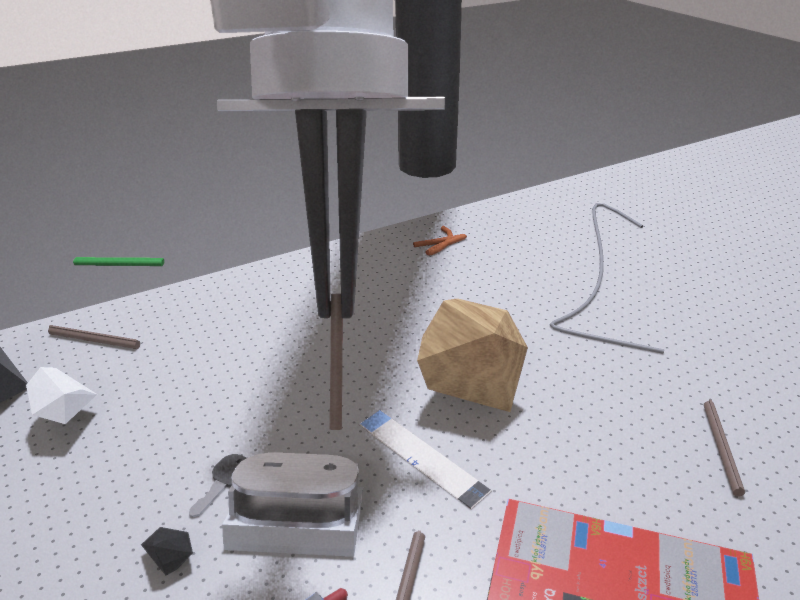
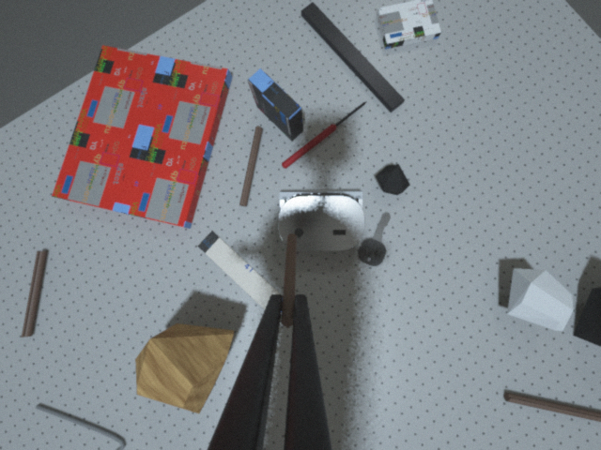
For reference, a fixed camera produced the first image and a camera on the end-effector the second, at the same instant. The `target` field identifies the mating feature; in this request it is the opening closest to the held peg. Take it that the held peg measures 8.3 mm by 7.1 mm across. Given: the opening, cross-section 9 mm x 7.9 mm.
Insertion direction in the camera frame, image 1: [-0.02, 0.97, 0.23]
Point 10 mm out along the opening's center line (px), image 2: (298, 235)
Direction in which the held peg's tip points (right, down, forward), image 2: [0.00, -0.53, 0.85]

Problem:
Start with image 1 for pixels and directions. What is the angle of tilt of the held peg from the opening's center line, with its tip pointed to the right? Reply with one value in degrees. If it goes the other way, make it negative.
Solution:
-1

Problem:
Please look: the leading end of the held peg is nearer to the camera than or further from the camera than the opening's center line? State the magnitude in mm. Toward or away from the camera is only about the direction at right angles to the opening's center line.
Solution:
3.8 mm nearer

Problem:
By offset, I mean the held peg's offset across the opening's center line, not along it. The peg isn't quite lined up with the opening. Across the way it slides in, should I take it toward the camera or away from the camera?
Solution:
away
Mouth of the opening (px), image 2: (298, 232)
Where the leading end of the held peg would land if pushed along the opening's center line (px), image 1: (335, 470)
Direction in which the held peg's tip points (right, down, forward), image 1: [0.00, 1.00, -0.09]
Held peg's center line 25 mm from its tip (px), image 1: (336, 385)
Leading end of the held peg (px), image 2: (292, 237)
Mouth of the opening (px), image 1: (330, 467)
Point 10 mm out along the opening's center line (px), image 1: (329, 451)
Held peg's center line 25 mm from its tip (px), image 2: (290, 258)
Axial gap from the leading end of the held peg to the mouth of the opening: 25.7 mm

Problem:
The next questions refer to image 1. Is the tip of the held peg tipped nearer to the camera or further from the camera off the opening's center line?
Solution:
Nearer

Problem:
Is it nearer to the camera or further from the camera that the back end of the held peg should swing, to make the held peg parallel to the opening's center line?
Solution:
Nearer
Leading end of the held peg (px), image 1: (335, 429)
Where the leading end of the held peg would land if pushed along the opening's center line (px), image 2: (294, 228)

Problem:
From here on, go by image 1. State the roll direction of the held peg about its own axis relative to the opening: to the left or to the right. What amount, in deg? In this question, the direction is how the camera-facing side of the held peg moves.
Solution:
1° left
